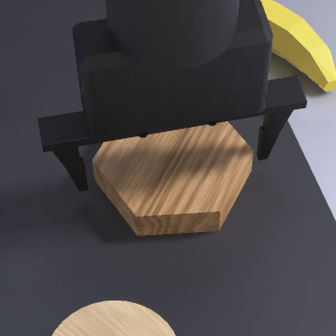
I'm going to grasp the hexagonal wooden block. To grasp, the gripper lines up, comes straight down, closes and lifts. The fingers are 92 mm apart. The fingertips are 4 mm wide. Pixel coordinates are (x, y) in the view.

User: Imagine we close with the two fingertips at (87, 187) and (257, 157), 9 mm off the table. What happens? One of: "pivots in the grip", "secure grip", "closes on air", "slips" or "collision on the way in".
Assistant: secure grip
